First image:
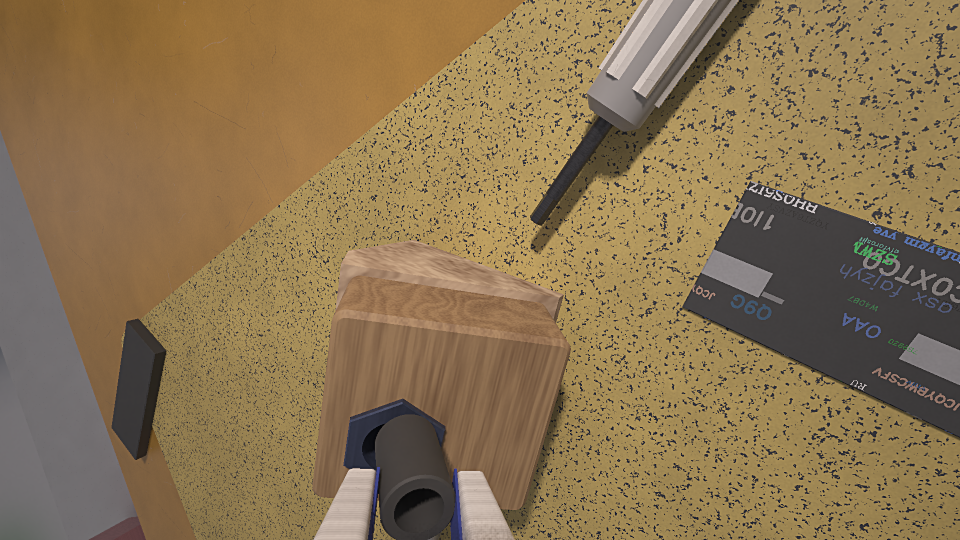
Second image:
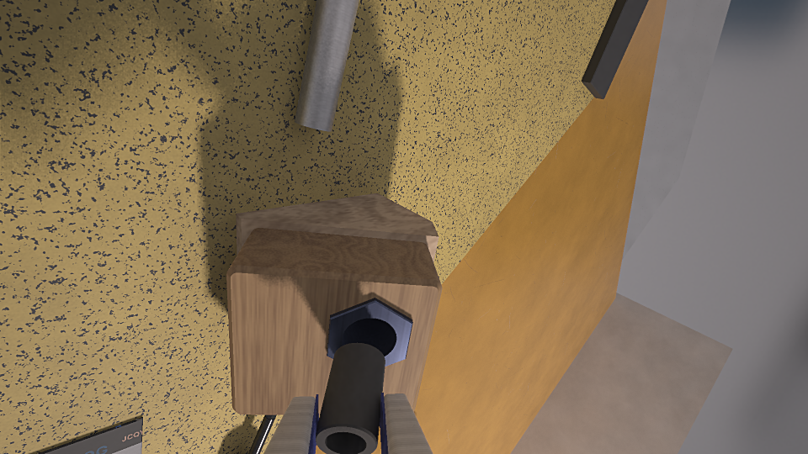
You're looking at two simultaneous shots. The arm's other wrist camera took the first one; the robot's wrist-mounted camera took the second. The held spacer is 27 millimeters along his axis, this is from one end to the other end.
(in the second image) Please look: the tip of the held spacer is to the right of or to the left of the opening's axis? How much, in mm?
left, 3.4 mm
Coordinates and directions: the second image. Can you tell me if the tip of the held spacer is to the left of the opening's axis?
yes
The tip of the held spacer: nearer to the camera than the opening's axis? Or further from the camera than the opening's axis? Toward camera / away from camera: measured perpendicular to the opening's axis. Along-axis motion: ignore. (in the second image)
further
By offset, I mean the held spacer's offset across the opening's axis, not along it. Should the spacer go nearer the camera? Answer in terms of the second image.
Yes
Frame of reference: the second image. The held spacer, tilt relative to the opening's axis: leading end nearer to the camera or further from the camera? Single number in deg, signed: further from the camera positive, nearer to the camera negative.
-7
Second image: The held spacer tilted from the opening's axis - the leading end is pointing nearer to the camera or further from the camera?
nearer
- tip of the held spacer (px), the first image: (406, 442)
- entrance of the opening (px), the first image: (394, 448)
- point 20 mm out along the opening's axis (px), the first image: (389, 505)
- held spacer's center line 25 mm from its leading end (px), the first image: (418, 505)
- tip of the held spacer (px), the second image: (359, 360)
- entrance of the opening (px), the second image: (369, 340)
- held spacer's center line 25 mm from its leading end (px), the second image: (346, 437)
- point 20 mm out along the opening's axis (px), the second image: (371, 388)
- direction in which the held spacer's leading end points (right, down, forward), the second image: [0.04, -0.52, 0.85]
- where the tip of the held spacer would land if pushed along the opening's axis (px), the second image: (359, 352)
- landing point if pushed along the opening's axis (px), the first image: (406, 433)
